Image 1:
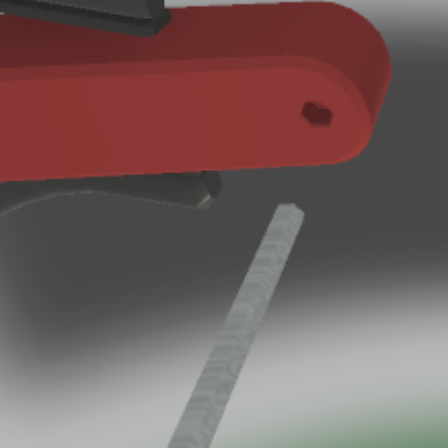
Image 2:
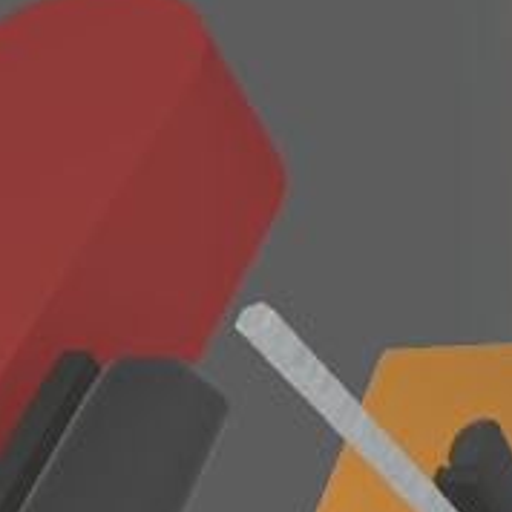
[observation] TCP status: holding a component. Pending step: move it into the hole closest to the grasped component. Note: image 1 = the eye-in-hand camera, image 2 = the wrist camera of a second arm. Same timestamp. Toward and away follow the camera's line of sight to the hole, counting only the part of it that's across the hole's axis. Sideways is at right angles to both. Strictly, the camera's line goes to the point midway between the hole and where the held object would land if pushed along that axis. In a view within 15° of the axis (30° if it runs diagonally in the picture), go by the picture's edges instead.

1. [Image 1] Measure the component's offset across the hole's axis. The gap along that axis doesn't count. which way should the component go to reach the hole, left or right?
left
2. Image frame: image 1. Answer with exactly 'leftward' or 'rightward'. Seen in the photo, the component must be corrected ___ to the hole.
leftward
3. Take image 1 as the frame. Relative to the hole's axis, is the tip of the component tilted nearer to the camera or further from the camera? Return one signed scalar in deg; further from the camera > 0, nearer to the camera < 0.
5.3
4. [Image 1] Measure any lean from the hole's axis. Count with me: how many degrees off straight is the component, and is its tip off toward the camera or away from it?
5.3 degrees, away from the camera.
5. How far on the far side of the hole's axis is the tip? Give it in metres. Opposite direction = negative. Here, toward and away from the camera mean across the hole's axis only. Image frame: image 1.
0.002
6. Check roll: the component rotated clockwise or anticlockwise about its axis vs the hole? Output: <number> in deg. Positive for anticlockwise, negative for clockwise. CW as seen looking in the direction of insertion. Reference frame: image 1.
0.0
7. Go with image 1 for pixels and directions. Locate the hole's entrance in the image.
(315, 114)
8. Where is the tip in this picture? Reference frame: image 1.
(290, 213)
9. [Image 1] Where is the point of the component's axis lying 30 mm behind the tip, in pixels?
(214, 388)
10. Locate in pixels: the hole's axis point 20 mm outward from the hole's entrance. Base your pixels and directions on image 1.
(273, 208)
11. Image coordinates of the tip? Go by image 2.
(253, 317)
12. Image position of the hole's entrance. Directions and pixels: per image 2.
(188, 199)
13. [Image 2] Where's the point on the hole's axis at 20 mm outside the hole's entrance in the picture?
(284, 337)
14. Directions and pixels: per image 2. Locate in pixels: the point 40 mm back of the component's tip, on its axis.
(425, 499)
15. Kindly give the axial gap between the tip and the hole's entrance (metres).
0.018 m
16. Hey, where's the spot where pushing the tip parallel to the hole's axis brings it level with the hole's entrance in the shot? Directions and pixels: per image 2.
(163, 189)
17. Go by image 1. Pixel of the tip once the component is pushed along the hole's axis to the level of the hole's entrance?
(326, 129)
